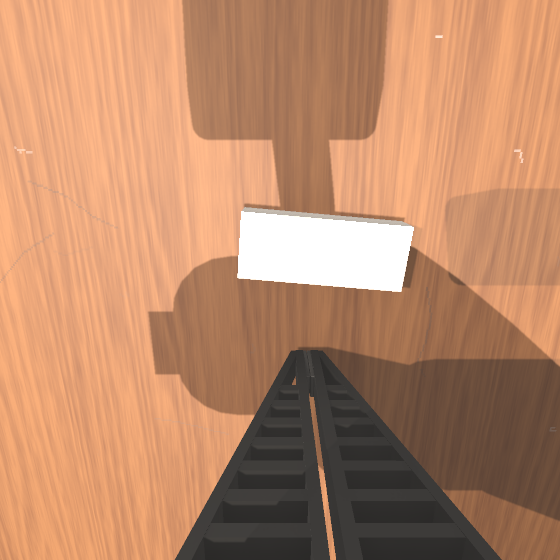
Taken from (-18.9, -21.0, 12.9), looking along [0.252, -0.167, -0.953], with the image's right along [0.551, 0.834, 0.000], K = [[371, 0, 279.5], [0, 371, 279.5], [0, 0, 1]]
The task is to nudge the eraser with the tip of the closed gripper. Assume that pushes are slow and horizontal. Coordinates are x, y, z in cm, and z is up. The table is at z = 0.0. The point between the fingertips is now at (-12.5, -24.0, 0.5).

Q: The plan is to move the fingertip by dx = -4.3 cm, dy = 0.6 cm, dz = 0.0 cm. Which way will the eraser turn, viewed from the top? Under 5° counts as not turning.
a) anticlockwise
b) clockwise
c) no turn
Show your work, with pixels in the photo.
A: The push goes from (306, 359) to (255, 257).
In the photo, it goes mostly up.
The center of mass is at (321, 249).
The push's line passes left of the center of mass.
Pushing up, left of the center of mass, turns it clockwise.
Answer: b
